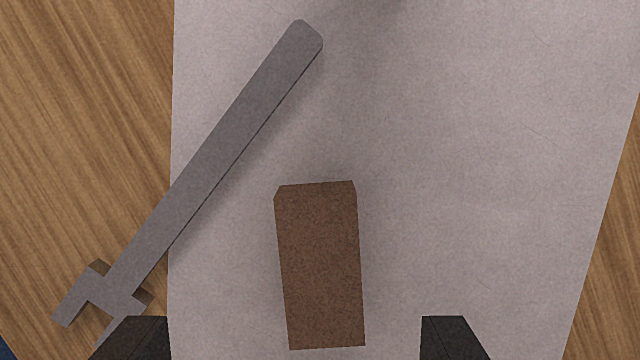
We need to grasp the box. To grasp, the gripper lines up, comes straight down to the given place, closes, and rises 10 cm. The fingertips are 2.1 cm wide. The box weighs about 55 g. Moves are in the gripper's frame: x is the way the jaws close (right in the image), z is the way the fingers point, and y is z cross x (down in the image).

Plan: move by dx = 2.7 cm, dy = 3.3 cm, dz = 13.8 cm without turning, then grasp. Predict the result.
A finger hits the box on the way in.

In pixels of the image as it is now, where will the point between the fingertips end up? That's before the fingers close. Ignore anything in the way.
(348, 259)

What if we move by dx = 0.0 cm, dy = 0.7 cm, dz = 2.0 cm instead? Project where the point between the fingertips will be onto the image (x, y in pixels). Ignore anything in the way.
(298, 325)

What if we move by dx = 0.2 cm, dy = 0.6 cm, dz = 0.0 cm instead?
(301, 357)
